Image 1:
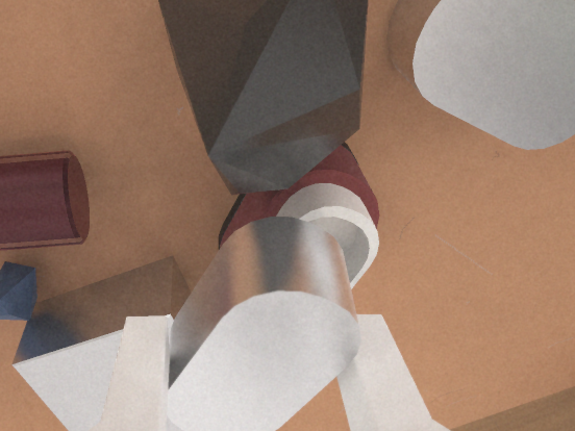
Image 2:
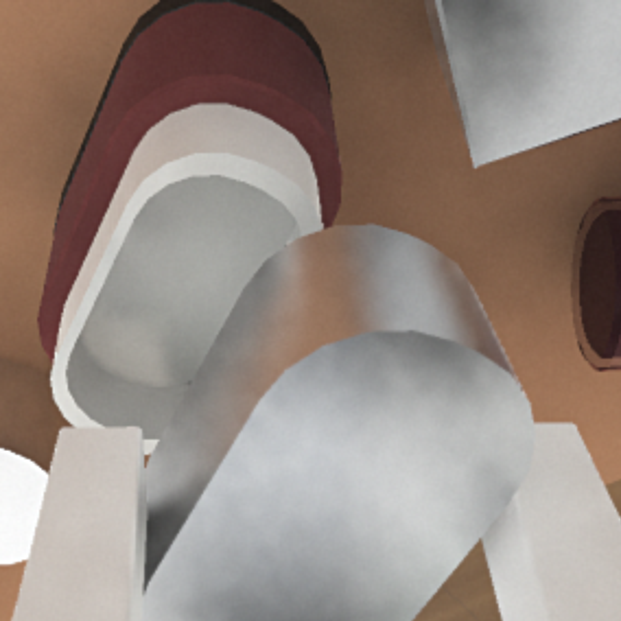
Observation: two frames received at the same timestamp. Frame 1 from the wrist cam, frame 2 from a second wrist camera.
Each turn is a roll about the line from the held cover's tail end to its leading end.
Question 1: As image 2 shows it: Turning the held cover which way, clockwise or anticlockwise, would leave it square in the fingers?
Anticlockwise
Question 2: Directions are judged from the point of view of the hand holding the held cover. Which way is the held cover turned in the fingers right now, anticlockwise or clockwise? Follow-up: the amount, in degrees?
Clockwise, 27 deg
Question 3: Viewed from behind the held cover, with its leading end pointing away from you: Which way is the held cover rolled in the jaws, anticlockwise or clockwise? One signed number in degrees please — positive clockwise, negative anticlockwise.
27
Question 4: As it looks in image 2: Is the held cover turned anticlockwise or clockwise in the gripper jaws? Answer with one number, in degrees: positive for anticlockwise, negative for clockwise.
-27
